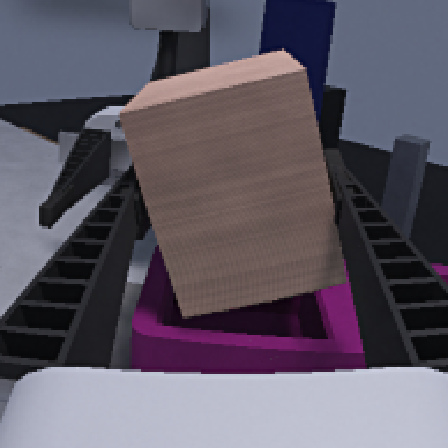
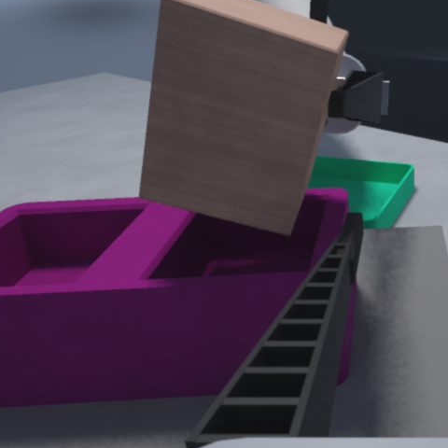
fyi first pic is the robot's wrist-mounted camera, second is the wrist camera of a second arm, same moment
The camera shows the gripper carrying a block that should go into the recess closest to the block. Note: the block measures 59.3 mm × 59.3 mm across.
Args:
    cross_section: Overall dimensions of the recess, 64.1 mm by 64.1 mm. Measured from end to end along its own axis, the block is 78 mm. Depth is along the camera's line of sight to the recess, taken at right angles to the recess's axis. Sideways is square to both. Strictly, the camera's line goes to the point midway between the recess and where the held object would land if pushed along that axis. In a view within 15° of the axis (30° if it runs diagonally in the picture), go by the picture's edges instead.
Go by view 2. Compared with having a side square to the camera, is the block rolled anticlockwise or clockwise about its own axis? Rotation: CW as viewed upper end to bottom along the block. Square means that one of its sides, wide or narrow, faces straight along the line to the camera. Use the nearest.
Clockwise
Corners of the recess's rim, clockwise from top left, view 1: (178, 249), (308, 262), (329, 336), (161, 321)

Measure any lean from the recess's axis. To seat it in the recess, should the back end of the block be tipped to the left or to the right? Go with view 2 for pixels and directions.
left

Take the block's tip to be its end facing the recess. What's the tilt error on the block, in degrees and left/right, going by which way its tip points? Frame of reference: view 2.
19.6° left

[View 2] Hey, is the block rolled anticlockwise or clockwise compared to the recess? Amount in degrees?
0.4° anticlockwise

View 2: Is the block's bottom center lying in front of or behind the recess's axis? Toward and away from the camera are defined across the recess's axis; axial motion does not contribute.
Behind
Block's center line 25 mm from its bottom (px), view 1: (246, 208)
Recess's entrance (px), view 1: (244, 289)

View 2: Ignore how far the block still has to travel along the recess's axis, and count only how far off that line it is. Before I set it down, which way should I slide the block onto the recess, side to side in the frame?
Right

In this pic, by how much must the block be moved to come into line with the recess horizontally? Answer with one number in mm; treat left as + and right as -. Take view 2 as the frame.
-1 mm
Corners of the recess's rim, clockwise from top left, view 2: (201, 202), (326, 196), (307, 268), (144, 276)
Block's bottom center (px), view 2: (236, 188)
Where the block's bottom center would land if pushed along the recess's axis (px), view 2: (243, 222)
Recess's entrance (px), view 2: (247, 231)
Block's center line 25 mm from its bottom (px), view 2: (246, 138)
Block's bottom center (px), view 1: (260, 263)
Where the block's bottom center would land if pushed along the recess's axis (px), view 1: (255, 300)

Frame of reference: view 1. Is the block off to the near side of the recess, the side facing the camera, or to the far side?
near

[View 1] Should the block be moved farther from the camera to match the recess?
Yes
